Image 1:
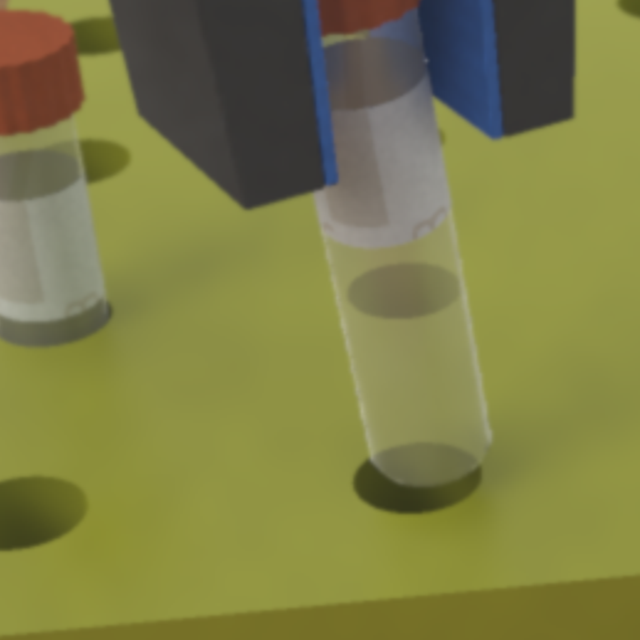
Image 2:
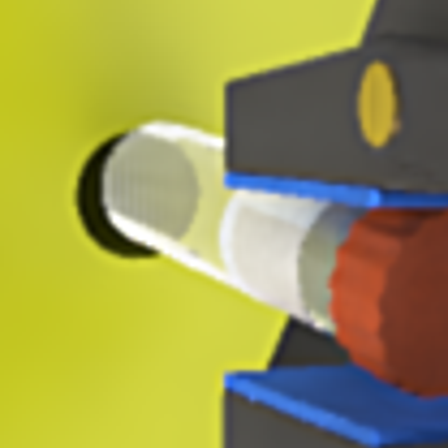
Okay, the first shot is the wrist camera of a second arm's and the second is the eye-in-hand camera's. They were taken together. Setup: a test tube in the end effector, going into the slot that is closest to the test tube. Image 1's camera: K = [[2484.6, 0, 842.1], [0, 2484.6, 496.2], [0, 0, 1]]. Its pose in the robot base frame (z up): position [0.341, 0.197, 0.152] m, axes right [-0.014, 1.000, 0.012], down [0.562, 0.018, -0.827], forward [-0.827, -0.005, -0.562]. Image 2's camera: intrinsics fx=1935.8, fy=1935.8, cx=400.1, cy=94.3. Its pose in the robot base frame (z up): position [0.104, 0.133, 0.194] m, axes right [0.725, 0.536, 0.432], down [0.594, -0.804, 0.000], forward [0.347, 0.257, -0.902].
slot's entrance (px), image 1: (417, 477)
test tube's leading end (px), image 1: (432, 451)
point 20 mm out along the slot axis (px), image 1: (398, 285)
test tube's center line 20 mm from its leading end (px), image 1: (397, 272)
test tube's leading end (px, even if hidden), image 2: (156, 181)
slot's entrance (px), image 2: (138, 195)
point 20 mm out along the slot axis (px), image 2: (214, 206)
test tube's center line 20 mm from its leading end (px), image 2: (250, 219)
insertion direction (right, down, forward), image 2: [-0.43, 0.00, 0.90]
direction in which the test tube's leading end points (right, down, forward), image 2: [-0.49, -0.11, 0.87]
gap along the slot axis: 2.7 mm
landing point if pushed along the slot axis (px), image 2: (146, 180)
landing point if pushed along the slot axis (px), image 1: (434, 476)

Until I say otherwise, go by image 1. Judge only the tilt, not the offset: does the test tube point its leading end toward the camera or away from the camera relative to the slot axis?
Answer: away

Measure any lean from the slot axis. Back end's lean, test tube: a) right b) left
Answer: b

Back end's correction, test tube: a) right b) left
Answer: a

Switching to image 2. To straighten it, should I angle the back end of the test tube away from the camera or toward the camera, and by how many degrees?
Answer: Toward the camera, 5 degrees

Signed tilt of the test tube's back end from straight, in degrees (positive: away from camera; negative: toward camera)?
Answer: +5°

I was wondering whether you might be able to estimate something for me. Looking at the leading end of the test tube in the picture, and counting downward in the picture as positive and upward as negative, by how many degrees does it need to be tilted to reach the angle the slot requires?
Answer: +6°

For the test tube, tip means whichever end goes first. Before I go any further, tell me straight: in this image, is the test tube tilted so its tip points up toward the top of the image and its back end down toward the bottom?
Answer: Yes
